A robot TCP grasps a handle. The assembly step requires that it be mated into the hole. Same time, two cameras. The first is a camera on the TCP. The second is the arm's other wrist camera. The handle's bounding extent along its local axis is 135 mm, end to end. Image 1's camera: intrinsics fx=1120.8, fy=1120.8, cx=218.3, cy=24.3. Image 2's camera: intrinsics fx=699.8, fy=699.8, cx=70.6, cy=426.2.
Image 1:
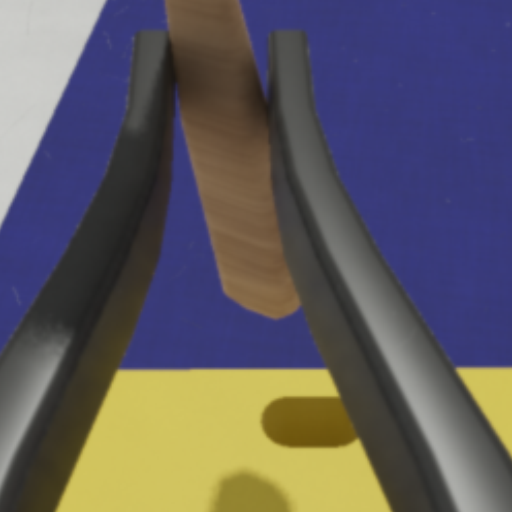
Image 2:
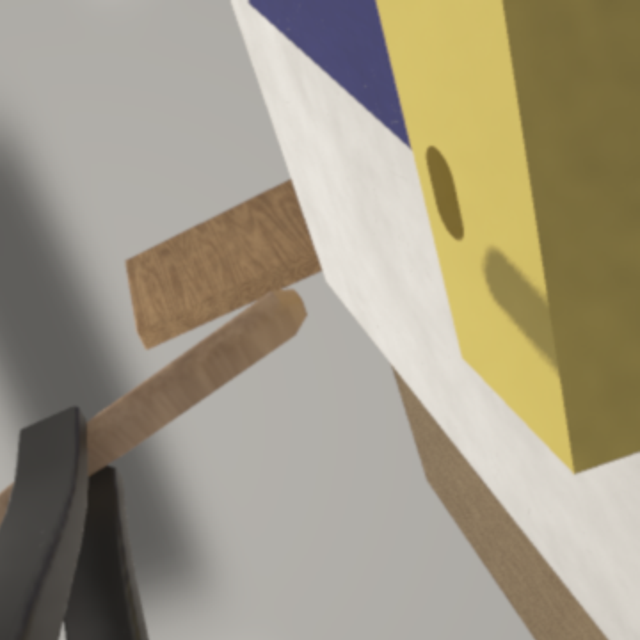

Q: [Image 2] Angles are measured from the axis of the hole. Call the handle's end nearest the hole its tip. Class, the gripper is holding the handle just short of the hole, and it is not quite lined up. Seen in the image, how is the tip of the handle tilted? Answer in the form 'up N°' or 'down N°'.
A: up 12°

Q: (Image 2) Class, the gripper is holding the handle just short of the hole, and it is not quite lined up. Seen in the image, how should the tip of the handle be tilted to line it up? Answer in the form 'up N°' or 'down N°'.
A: down 12°

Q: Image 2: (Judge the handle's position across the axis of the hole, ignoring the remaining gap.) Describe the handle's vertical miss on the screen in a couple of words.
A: Too far down

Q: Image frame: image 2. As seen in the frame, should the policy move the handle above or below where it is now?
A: Above

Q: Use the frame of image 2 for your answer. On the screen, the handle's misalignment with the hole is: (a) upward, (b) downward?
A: (b) downward

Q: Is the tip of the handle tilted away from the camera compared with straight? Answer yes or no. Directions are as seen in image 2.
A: yes

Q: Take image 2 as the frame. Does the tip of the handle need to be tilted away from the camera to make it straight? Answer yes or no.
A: no

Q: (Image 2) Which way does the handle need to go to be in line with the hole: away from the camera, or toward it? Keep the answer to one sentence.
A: It needs to go toward the camera.
